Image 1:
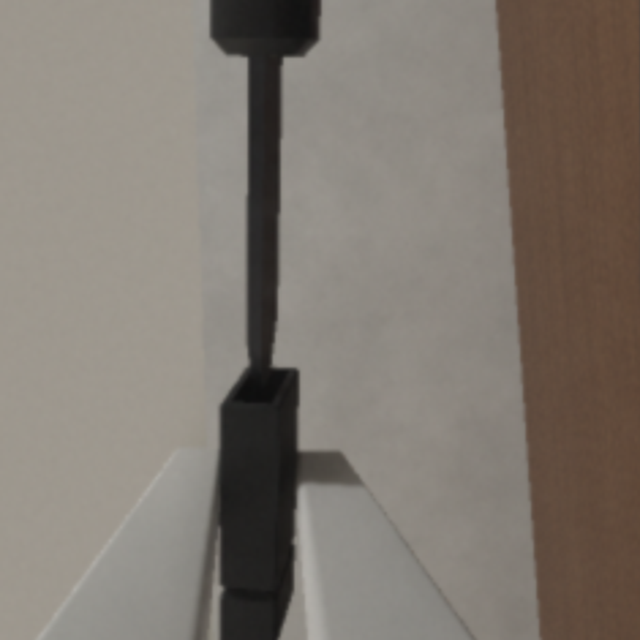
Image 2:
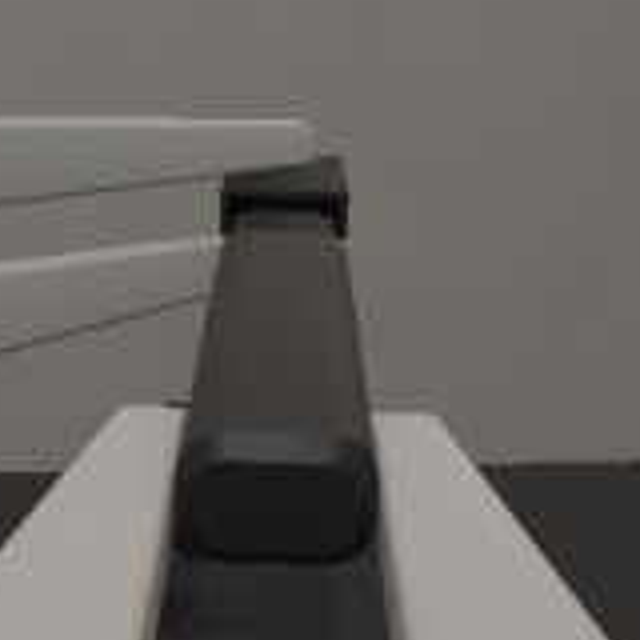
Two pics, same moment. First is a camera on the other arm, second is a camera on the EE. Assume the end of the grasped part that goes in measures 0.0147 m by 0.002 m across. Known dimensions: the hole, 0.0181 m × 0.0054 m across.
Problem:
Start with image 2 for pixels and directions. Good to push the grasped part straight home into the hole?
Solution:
Yes. It's lined up and straight, so guide it straight in.

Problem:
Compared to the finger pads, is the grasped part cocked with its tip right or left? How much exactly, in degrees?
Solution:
0°
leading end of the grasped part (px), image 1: (261, 383)
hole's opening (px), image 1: (261, 384)
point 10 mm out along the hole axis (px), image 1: (262, 312)
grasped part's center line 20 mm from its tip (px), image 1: (263, 235)
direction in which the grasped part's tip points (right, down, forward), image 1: [-0.01, 0.94, 0.35]
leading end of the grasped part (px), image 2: (284, 214)
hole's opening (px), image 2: (284, 213)
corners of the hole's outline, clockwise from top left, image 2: (228, 195), (341, 199), (339, 232), (227, 228)
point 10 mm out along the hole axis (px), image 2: (284, 226)
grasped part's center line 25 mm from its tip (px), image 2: (283, 246)
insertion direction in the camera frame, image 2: [0.01, -0.33, 0.94]
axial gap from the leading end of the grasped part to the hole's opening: 0.2 mm
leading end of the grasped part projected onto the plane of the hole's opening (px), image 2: (284, 213)
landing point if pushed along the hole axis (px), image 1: (261, 384)
